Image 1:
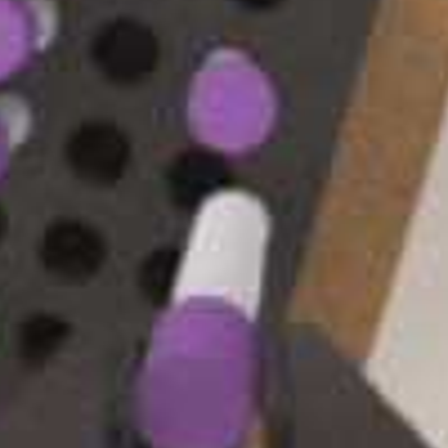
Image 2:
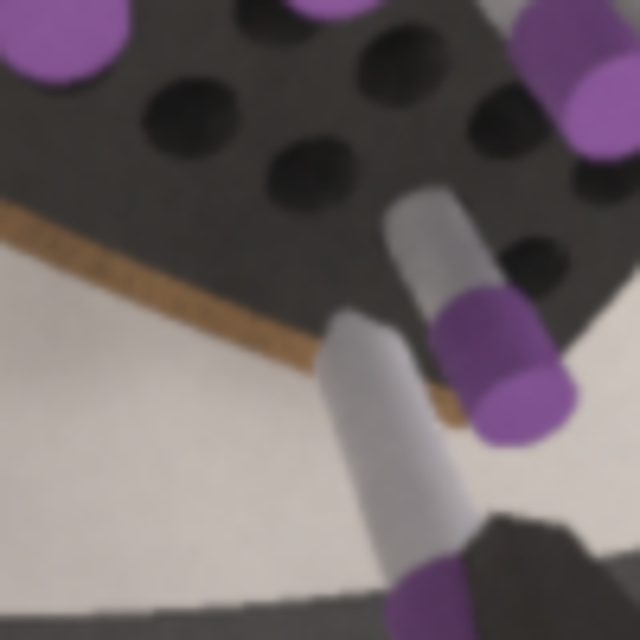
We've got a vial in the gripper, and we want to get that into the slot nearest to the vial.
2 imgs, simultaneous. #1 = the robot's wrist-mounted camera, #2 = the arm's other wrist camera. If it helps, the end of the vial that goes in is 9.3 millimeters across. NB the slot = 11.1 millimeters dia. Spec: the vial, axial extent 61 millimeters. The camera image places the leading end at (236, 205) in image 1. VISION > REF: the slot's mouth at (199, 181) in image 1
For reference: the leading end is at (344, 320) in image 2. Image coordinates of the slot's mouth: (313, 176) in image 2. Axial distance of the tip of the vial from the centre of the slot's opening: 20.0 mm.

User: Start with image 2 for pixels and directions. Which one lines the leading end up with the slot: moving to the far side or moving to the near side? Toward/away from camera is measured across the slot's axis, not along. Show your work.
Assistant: Leading end at (344, 320), slot at (313, 176)
Gap along the axis ≈ 20.0 mm
Pushed straight in, it lands at (298, 214)
Its miss has a component of 29.7 px to the far side
Scale that way ≈ 6.8 px/mm
Offset = 29.7 / 6.8 = 4.4 mm
=> near side

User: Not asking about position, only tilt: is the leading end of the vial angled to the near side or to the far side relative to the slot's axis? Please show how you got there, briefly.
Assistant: If it were straight, the vial would be seen about 42° from end-on
It's seen about 34° from end-on
Its back end leans 42 - 34 = 8° to the near side, so its leading end points to the far side
=> far side
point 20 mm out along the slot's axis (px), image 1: (198, 208)
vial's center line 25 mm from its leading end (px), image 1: (222, 270)
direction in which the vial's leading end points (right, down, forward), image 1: [0.10, -0.16, 0.98]
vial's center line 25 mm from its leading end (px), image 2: (397, 457)
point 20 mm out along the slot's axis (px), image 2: (361, 280)
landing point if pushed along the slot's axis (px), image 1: (233, 179)
